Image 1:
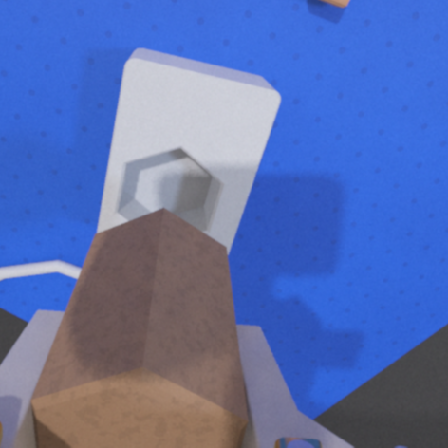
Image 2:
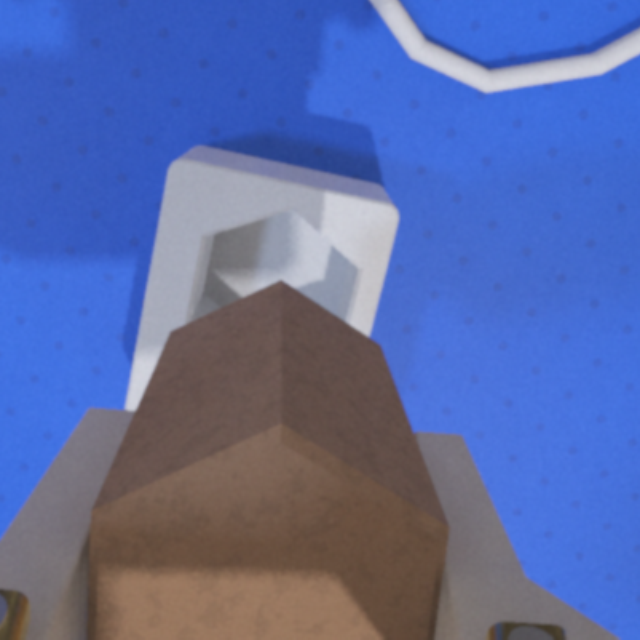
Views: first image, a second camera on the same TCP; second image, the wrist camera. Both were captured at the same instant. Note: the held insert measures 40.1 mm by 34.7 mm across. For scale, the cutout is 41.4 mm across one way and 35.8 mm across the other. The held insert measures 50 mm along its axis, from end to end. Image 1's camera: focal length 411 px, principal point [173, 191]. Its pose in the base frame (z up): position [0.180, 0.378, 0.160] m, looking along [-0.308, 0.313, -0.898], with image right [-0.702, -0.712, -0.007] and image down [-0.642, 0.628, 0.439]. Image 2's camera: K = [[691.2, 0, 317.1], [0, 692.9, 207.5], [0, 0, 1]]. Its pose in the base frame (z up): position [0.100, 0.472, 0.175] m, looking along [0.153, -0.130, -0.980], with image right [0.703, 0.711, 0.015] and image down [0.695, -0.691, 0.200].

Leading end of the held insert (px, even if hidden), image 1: [158, 268]
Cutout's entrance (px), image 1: [168, 199]
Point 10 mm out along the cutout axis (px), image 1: [167, 212]
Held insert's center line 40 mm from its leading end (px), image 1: [142, 399]
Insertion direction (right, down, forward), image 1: [0.01, -0.44, 0.90]
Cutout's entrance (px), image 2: [273, 295]
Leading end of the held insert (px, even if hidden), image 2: [272, 391]
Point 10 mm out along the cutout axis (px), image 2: [271, 310]
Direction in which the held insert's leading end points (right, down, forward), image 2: [-0.05, -0.18, 0.98]
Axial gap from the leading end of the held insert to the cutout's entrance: 45.0 mm
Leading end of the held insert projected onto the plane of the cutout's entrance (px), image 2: [281, 302]
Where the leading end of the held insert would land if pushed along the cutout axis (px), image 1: [163, 195]
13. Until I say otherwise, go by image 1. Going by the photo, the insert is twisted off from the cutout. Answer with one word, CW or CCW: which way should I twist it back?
CW
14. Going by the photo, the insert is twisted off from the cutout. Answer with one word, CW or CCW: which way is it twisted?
CCW
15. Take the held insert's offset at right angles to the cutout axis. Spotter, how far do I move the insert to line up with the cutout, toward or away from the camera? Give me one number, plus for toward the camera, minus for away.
-1.6 mm
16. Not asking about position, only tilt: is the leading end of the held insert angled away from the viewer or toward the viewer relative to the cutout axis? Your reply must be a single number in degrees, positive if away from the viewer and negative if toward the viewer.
-1
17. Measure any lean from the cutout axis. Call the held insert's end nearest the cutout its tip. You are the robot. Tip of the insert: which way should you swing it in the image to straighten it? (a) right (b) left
b
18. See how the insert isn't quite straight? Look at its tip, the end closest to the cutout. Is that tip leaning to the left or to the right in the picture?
Right
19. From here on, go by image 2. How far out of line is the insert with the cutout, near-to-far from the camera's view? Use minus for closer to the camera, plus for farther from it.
+1.4 mm
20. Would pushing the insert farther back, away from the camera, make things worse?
Yes
